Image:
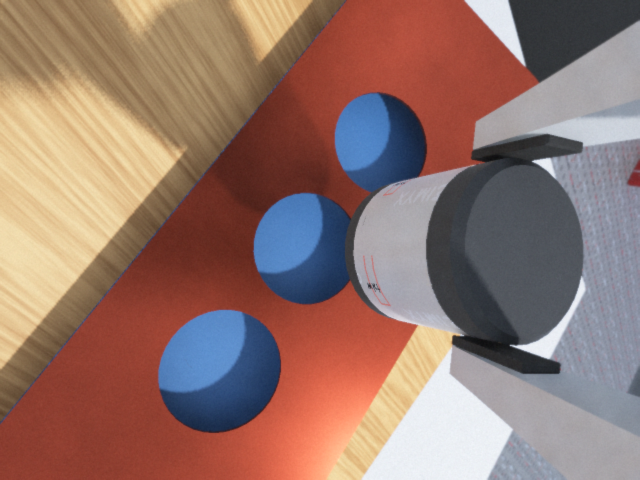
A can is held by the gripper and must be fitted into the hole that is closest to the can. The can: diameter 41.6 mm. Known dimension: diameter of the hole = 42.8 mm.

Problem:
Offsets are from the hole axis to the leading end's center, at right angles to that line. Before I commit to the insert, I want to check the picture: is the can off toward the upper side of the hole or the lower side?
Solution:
It's off toward the lower side in the picture.
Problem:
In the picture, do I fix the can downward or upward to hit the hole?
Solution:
Fix it upward in the picture.
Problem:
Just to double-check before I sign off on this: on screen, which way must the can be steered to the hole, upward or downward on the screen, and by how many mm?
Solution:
Upward, 1.7 mm
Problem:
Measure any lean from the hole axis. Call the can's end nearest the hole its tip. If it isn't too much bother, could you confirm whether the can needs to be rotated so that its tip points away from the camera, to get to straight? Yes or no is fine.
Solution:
Yes
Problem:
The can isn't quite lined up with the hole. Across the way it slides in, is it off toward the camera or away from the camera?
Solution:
away
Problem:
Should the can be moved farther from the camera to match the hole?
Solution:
No
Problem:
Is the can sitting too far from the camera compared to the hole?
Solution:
Yes
